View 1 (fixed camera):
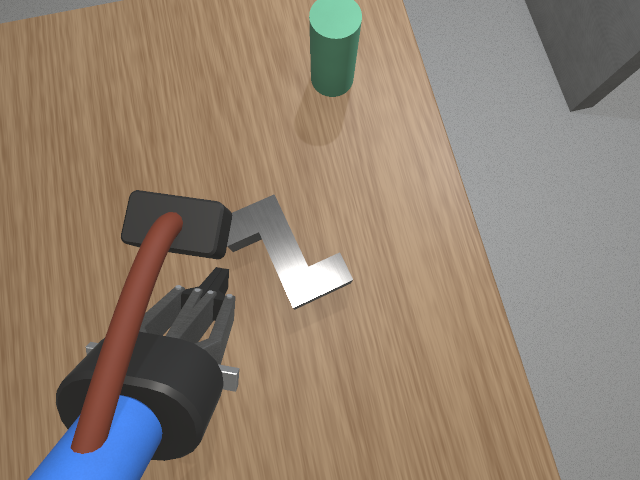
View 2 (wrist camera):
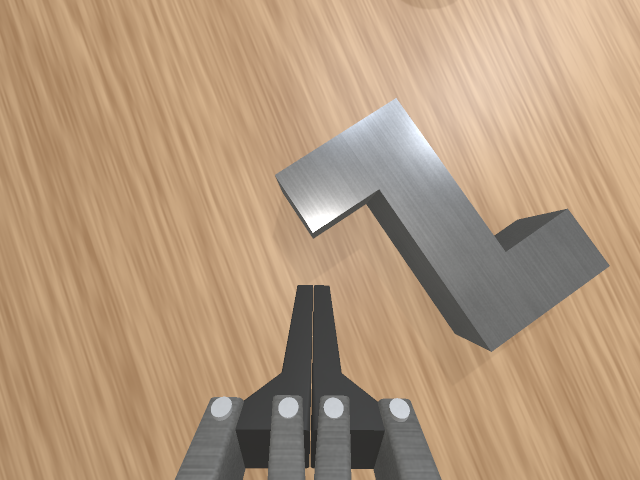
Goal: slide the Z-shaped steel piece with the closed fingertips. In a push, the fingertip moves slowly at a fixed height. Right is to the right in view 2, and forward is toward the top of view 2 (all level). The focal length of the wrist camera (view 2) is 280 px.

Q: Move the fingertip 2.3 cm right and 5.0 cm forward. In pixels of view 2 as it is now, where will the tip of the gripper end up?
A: (369, 180)

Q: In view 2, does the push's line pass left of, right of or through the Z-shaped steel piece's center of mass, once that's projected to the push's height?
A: Left of it

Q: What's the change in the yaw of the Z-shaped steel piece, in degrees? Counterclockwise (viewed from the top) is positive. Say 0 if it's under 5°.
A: -17
